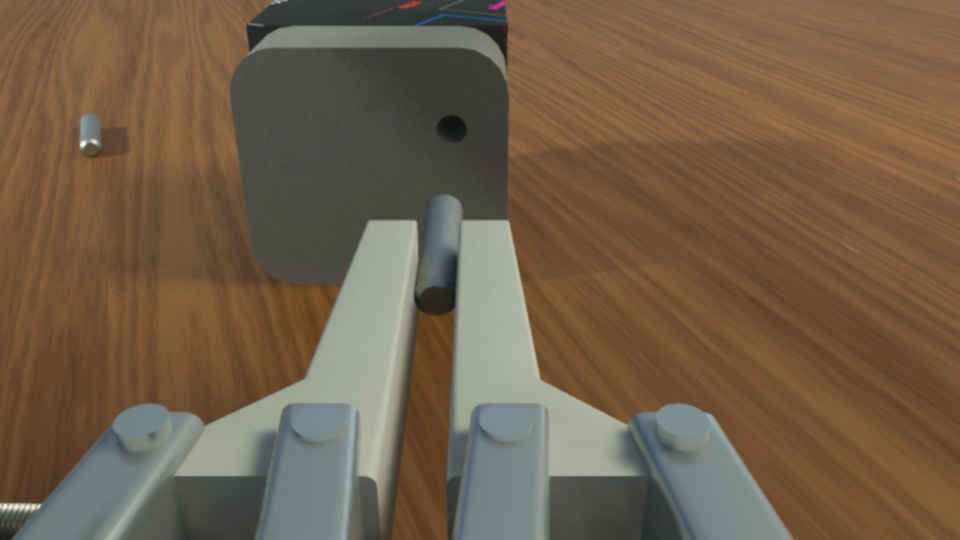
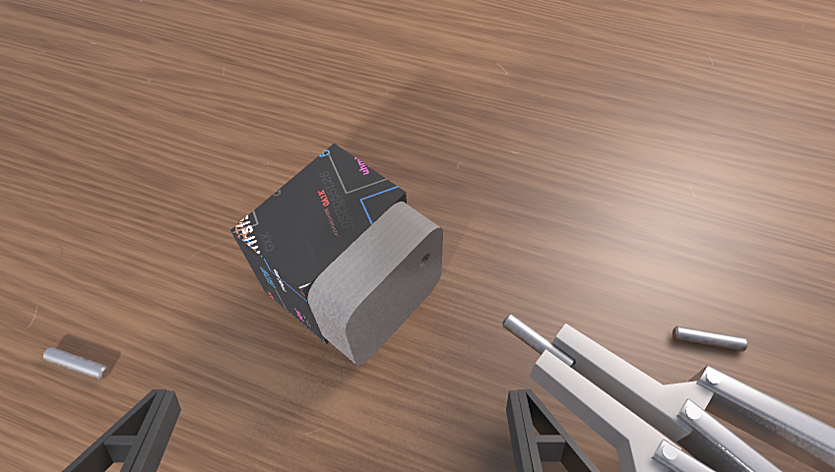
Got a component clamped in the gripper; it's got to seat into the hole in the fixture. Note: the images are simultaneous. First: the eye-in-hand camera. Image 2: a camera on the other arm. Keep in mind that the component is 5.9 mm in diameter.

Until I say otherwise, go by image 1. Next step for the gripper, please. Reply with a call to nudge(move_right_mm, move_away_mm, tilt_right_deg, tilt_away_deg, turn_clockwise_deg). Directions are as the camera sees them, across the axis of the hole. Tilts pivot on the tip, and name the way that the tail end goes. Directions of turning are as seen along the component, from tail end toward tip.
nudge(0.0, -0.1, 0, 0, 0)
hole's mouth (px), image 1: (451, 129)
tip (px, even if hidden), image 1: (444, 209)
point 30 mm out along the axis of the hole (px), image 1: (446, 187)
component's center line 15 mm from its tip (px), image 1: (440, 251)
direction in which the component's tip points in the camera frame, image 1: [0.00, -0.47, 0.88]
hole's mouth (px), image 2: (424, 260)
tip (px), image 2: (505, 319)
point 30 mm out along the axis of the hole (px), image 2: (485, 304)
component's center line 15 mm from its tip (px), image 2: (539, 343)
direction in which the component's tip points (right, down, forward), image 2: [-0.76, -0.54, 0.35]
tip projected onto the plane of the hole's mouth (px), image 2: (424, 260)
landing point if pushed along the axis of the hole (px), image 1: (451, 130)
